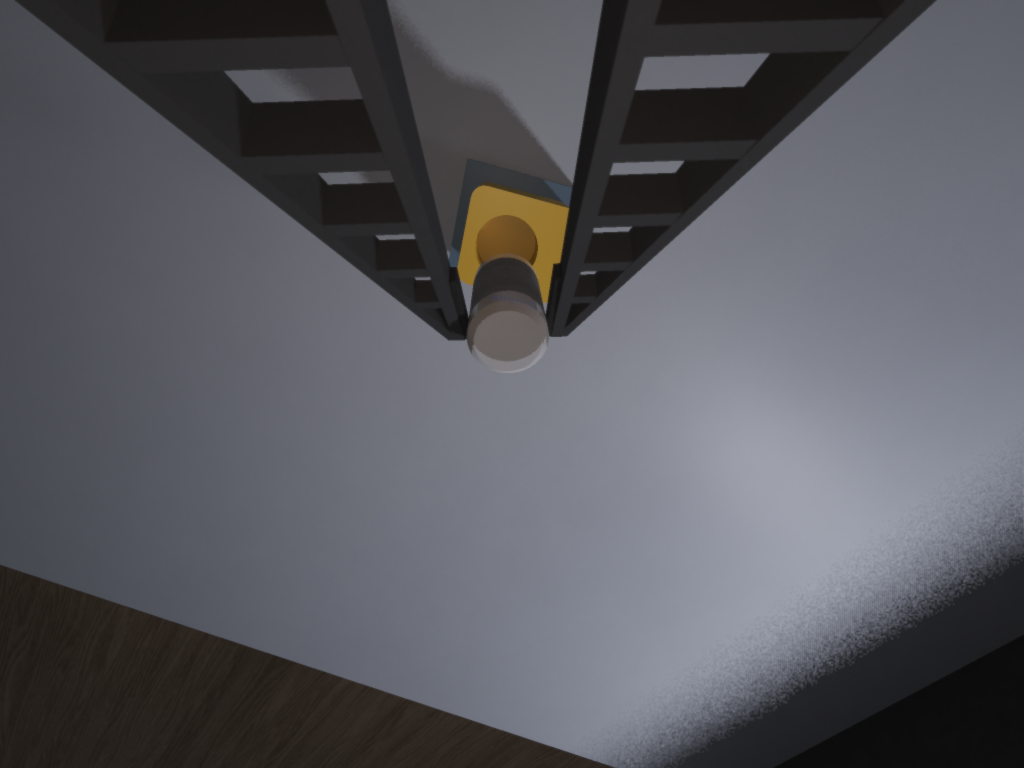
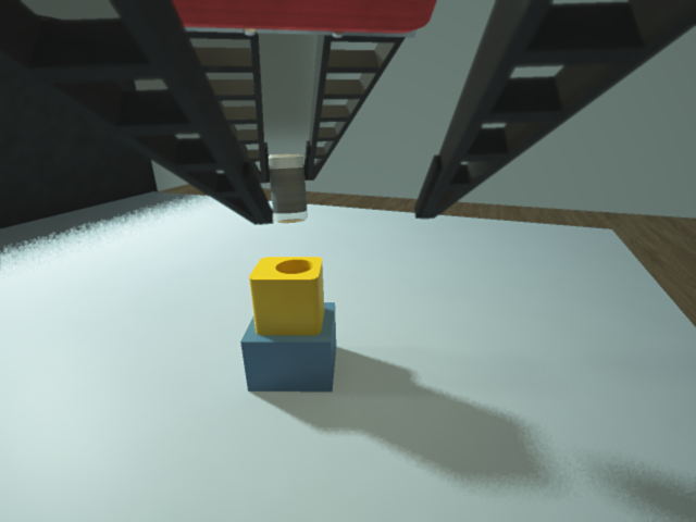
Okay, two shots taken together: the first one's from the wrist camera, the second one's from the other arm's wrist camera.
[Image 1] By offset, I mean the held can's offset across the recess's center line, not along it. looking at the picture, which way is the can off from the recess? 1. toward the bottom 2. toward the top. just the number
1
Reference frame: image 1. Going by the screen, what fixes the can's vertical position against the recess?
Bring it higher
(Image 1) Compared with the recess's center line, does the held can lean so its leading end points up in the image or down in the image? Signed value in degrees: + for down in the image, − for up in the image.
-8
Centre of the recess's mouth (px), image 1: x=506, y=248
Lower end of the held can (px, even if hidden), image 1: x=505, y=283
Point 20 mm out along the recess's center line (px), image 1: x=506, y=257
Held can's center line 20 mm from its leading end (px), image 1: x=506, y=306
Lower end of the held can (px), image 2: x=291, y=220
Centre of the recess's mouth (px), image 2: x=294, y=266
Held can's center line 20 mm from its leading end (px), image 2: x=288, y=191
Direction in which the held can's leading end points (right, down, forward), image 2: [0.05, 0.96, 0.26]
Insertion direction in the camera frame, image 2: [0.02, 0.92, 0.38]
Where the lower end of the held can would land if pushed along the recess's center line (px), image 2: x=294, y=262
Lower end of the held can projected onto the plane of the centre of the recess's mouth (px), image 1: x=505, y=265
